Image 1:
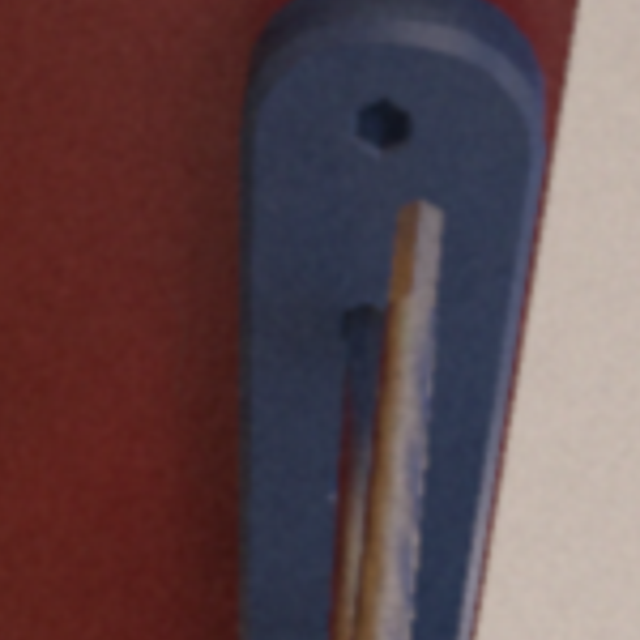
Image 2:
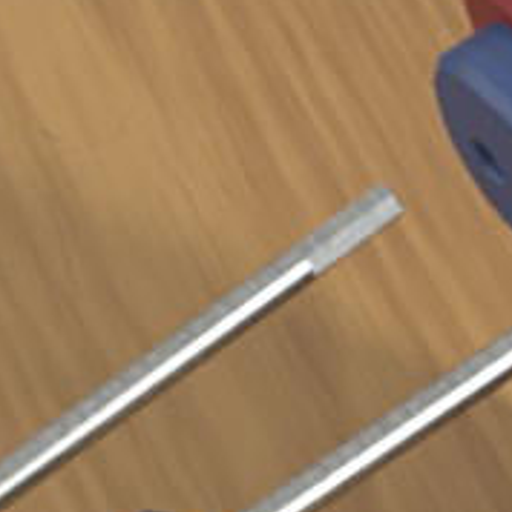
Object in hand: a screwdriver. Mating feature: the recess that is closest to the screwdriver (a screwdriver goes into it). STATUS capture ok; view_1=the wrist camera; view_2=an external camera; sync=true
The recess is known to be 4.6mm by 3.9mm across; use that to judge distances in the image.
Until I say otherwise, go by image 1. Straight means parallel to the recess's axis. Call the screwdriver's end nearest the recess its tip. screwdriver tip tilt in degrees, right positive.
2.6
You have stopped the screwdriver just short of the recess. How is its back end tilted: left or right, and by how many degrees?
Left, 2.6°
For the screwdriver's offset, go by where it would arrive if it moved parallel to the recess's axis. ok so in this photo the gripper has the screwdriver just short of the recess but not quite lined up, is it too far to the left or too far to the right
too far to the right
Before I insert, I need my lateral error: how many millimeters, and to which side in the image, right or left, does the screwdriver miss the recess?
3.0 mm, right
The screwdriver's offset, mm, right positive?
3.0 mm
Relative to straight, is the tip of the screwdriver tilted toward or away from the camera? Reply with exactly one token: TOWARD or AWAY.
TOWARD
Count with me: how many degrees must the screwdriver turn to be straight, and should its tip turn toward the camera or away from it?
1.6 degrees, away from the camera.
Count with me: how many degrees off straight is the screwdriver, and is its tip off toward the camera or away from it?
1.6 degrees, toward the camera.
